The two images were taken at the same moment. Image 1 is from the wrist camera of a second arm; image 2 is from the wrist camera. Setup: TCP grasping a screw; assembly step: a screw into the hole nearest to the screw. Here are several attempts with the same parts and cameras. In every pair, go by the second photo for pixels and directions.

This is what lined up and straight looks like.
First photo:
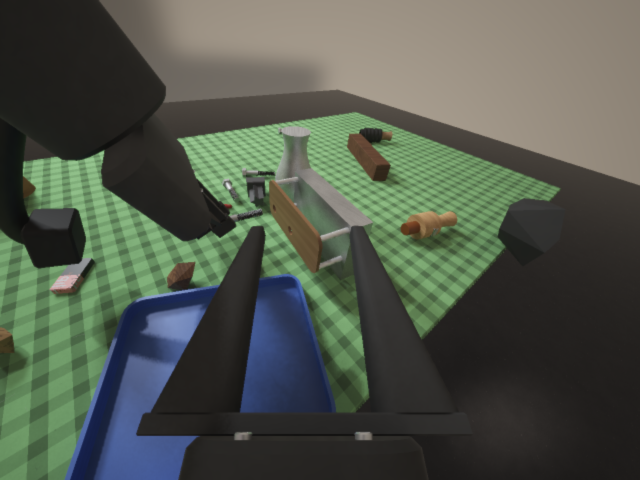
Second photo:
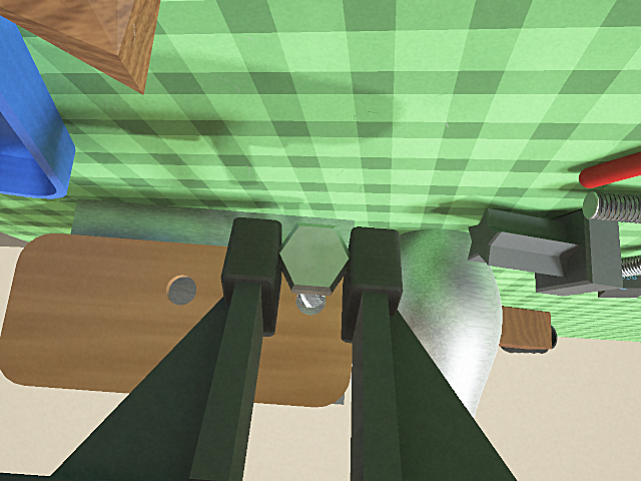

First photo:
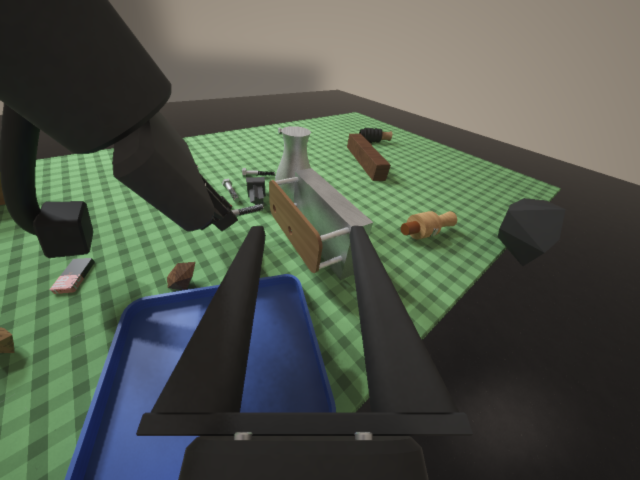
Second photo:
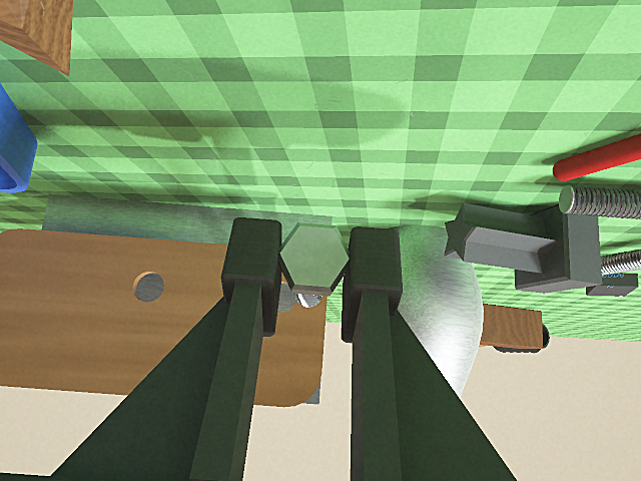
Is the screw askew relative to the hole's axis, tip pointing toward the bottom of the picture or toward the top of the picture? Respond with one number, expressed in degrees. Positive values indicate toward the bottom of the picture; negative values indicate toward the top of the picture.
0

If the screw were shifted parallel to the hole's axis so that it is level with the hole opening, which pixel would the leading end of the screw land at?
(308, 298)

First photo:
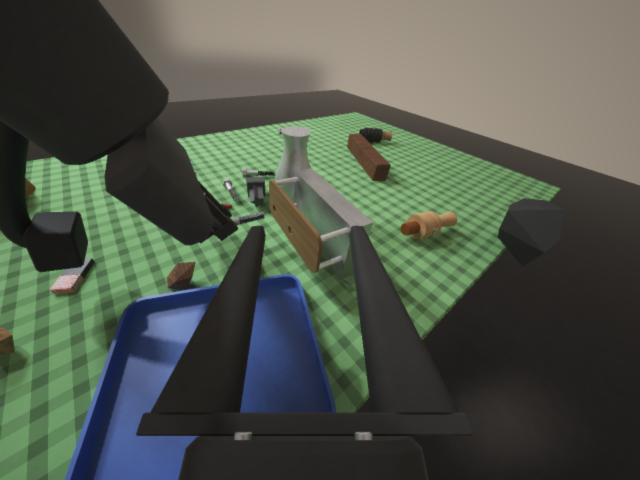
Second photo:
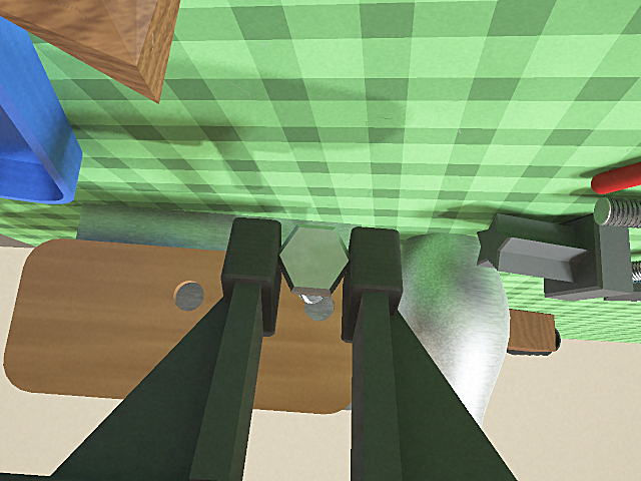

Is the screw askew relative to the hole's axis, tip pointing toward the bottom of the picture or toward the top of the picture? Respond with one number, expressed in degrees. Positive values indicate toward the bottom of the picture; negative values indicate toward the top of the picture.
-2

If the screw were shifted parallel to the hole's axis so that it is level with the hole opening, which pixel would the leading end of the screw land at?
(310, 295)

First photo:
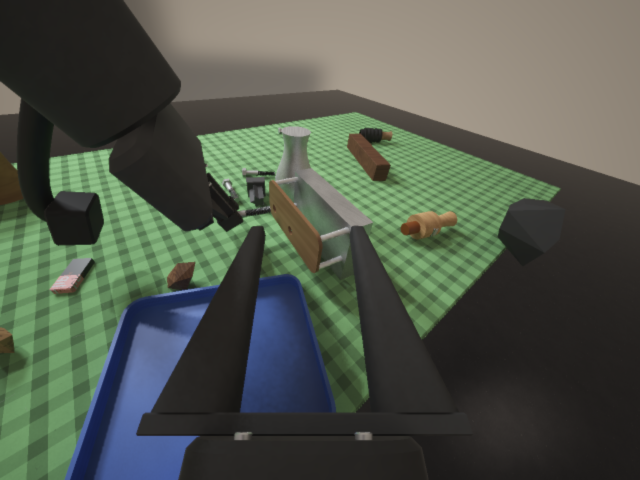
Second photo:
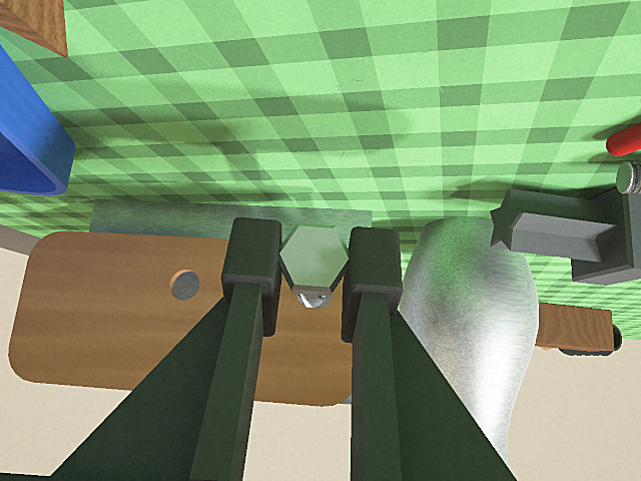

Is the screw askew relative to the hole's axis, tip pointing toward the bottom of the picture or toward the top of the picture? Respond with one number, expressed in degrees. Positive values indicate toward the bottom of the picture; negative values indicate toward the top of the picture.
-1

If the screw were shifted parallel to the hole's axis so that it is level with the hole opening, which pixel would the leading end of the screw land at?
(313, 296)

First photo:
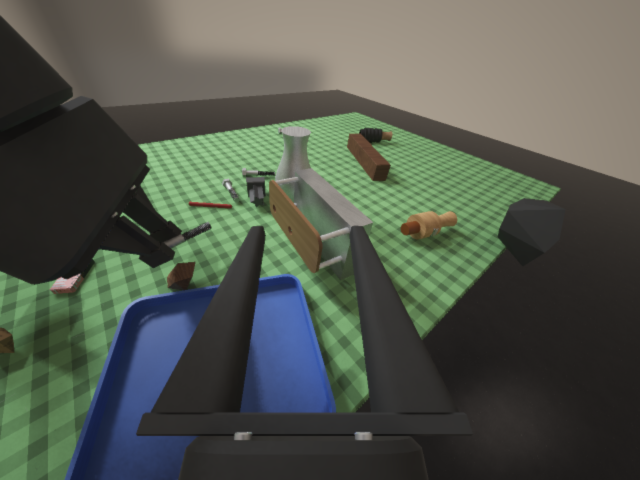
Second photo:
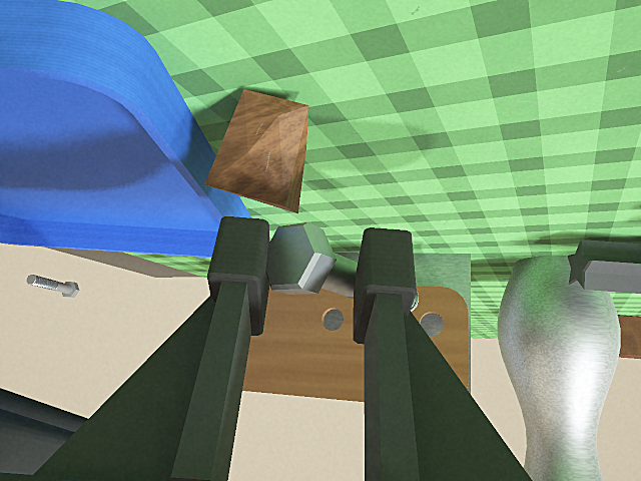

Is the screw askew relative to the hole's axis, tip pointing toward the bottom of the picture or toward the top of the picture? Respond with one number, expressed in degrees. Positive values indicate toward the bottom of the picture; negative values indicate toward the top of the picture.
2

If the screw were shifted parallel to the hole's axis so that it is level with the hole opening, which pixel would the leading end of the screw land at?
(426, 325)

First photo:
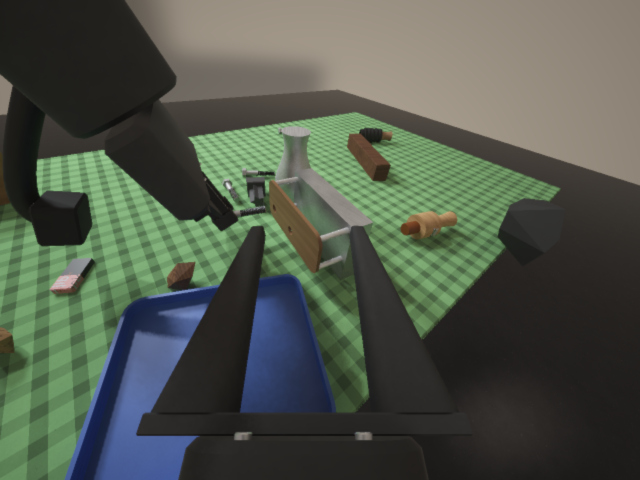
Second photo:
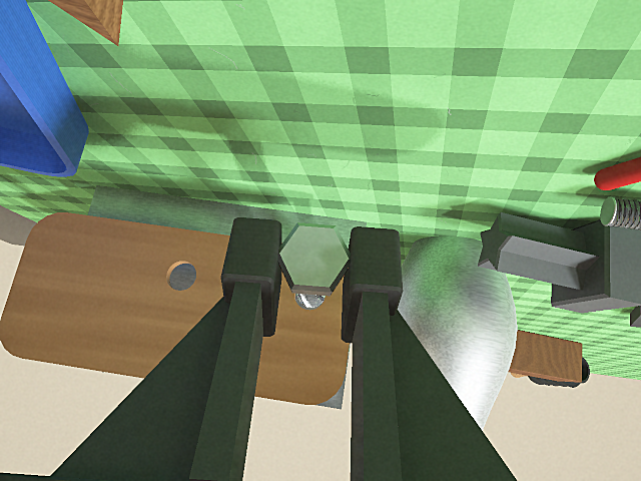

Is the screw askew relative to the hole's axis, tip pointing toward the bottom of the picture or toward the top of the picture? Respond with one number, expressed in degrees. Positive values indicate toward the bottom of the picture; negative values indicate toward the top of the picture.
-2

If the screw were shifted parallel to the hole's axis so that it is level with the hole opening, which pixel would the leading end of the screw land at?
(312, 299)
